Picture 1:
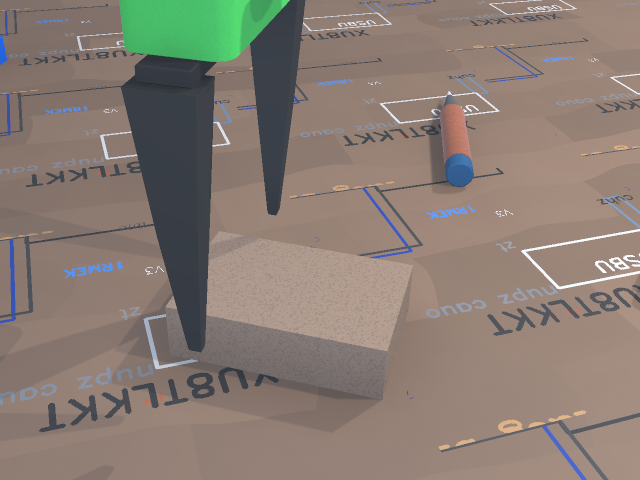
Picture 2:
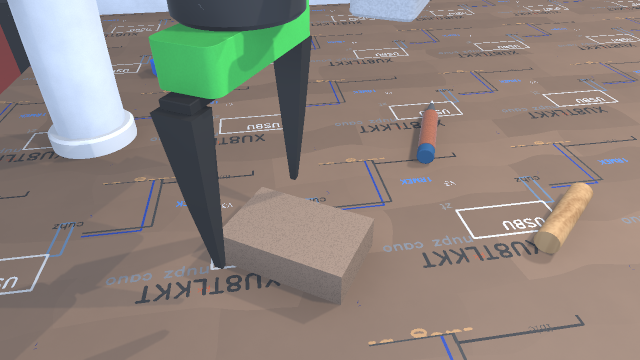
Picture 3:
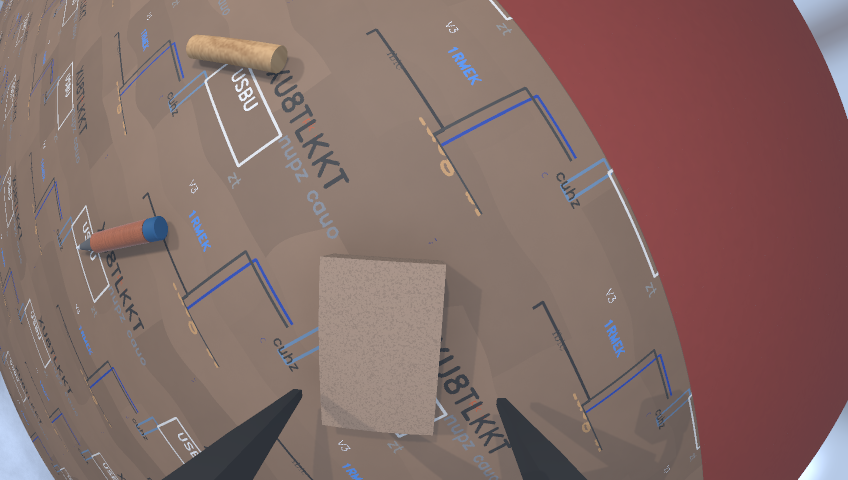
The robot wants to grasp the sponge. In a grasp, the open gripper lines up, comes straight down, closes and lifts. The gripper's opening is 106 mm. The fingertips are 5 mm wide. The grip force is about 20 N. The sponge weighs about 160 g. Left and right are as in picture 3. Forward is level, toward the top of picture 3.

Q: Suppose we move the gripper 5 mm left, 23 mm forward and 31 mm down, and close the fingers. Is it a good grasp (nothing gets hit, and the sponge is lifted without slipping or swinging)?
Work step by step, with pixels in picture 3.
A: Open fingertips: [307, 336] and [479, 344]
Their height above the table: 8 mm
Way in: clear.
The fingers overlap it by 21 mm from their tips.
Width at the pads: 66 mm
Once gripped, the pads press on it head-on.
Weight: about 160 g
Center of mass: [381, 345], 0 mm horizontally from the middle of where it's gripped
The pads can hold that.
Answer: Yes.
